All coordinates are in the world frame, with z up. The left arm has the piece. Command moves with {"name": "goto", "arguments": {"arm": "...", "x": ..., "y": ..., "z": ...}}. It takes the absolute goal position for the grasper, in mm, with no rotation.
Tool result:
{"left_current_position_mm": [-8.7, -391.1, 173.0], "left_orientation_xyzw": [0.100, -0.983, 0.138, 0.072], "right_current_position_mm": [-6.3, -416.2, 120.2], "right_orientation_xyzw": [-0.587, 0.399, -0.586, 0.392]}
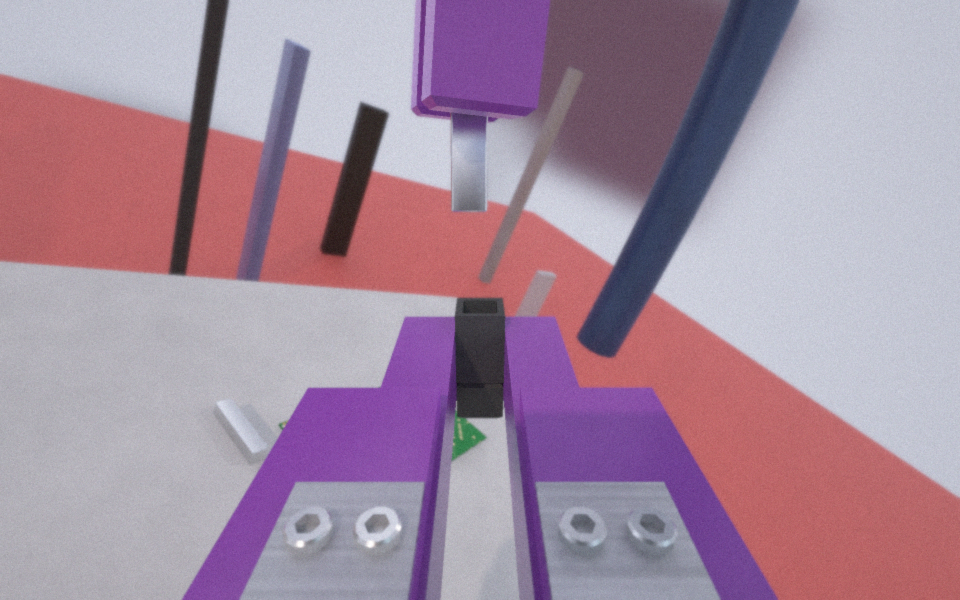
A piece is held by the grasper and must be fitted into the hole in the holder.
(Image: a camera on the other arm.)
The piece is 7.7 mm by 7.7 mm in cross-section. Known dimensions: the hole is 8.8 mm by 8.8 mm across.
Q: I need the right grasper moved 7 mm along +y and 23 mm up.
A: {"name": "goto", "arguments": {"arm": "right", "x": -6.3, "y": -409.2, "z": 143.2}}

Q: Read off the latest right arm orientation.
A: [-0.587, 0.399, -0.586, 0.392]
